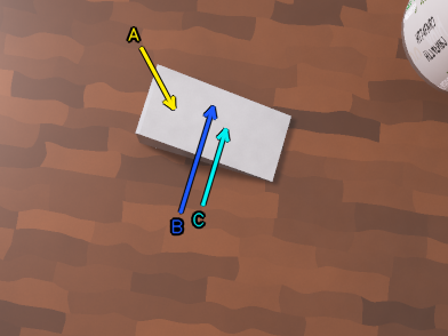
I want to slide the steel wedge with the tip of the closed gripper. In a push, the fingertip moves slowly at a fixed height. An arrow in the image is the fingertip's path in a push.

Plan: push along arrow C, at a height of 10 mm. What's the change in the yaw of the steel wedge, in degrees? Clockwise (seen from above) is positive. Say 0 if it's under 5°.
-34
